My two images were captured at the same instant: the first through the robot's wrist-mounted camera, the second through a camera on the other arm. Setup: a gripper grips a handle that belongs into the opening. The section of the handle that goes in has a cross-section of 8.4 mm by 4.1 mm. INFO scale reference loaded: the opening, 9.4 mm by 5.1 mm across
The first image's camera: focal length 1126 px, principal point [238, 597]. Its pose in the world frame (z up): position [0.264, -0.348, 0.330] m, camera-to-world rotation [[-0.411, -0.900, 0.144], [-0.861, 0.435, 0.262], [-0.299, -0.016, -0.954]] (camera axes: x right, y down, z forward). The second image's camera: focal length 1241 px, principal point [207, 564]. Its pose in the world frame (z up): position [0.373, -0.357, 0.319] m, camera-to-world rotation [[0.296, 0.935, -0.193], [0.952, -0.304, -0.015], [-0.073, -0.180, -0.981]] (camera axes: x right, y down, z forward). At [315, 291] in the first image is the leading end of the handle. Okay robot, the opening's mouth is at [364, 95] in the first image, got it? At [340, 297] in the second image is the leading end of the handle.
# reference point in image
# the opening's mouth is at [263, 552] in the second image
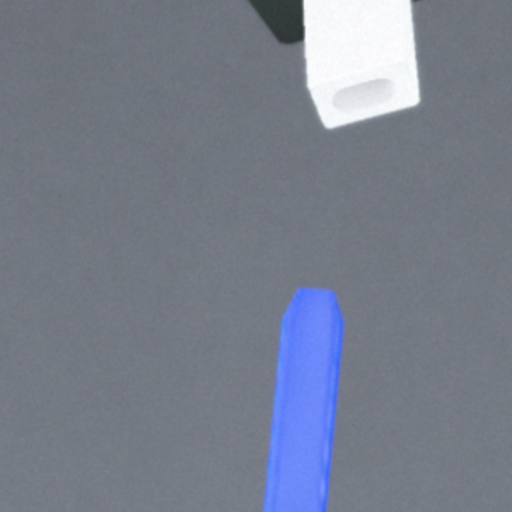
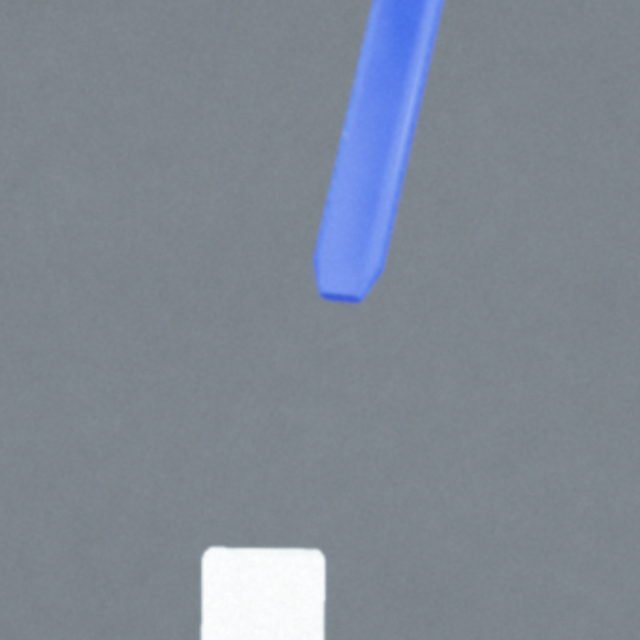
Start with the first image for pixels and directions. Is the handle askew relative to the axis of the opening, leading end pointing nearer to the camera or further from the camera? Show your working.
If it were straight, the handle would be seen about 57° from end-on
It's seen about 73° from end-on
Its tail end leans 73 - 57 = 16° further from the camera, so its leading end points nearer to the camera
=> nearer
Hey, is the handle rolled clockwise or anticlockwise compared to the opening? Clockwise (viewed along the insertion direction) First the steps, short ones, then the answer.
Across its leading end, its midline runs from [297, 290] to [334, 293]
Matched to the opening, that would run from [298, 292] to [333, 291]
So it's rolled about 18° clockwise
=> clockwise
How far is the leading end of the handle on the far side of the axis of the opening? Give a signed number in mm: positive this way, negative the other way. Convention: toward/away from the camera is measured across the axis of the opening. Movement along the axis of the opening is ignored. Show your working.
The first image: leading end at [315, 291], opening at [364, 95]
The second image: leading end at [340, 297], opening at [263, 552]
Let g be the gap along the axis, d the offset away from the first image's camera, and s the offset to the right in the first image
s ≈ -8.4 mm
In the first image it looks 23.8 mm out along the axis: 0.75 g + 0.66 d + 0.02 s = 23.8
In the second image it looks 30.2 mm out along the axis: 1.0 g + 0.08 d + 0.02 s = 30.2
Solving: g = 30.2 mm, d = 2.0 mm
=> 2.0
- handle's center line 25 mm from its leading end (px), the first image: [298, 472]
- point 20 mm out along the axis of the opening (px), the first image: [372, 213]
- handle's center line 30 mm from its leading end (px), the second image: [393, 64]
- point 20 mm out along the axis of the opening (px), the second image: [265, 385]
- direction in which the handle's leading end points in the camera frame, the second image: [-0.23, 0.97, -0.12]
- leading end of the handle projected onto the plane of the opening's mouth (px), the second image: [335, 553]
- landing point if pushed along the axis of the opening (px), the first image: [306, 111]
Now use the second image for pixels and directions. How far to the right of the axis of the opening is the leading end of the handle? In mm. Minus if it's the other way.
8.7
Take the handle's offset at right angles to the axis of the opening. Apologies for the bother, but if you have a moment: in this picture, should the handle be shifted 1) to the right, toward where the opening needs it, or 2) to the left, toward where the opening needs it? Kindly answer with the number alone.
2
